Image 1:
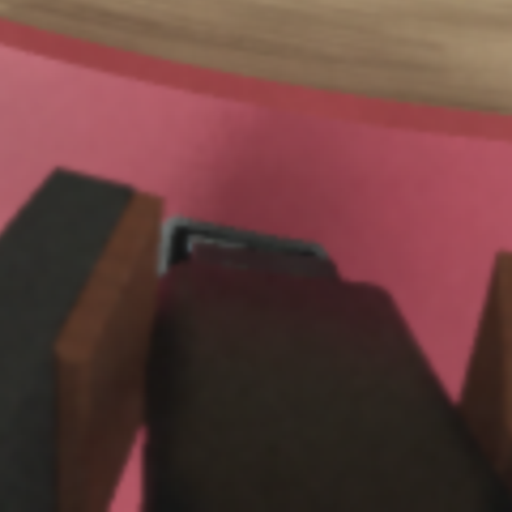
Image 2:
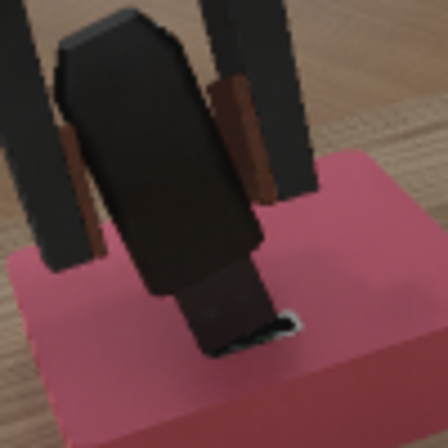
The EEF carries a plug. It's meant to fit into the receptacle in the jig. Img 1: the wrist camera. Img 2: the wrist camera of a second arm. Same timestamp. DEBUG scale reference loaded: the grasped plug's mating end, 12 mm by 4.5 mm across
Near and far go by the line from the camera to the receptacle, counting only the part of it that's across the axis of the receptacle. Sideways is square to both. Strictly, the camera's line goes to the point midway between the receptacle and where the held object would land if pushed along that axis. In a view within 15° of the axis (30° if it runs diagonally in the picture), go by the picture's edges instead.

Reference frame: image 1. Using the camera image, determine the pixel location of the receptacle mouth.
(241, 264)

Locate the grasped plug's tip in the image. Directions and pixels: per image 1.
(259, 272)

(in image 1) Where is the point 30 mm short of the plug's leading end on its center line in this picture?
(299, 435)

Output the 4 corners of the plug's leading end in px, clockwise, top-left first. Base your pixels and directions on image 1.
(192, 239), (334, 257), (326, 302), (185, 285)

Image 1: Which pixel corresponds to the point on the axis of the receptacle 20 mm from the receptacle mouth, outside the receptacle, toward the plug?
(203, 343)

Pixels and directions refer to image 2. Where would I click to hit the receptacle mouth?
(251, 335)

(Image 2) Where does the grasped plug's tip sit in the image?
(238, 331)

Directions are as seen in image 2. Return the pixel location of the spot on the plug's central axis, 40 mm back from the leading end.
(123, 86)

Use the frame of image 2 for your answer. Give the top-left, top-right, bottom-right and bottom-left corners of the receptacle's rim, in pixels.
(205, 341), (287, 314), (298, 329), (214, 356)

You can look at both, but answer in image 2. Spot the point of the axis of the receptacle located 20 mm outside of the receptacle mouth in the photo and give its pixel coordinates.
(223, 208)

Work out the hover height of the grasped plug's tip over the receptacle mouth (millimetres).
1 mm

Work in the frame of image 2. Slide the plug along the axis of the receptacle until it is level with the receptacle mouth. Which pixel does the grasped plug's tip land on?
(240, 339)

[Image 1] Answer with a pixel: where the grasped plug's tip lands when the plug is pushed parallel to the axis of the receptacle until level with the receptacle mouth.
(261, 268)

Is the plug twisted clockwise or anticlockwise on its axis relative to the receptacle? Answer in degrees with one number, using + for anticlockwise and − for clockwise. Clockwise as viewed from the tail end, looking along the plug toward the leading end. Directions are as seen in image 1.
0

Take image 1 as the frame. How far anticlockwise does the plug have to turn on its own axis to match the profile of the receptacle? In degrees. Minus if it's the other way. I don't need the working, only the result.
0

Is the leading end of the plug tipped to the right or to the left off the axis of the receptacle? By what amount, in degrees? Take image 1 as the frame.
left, 11 degrees

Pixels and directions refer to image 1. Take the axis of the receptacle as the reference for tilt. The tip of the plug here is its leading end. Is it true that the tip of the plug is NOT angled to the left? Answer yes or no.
no

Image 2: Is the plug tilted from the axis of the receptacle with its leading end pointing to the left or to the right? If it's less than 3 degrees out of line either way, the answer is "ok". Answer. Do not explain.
right

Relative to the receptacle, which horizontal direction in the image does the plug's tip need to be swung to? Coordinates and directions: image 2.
Left
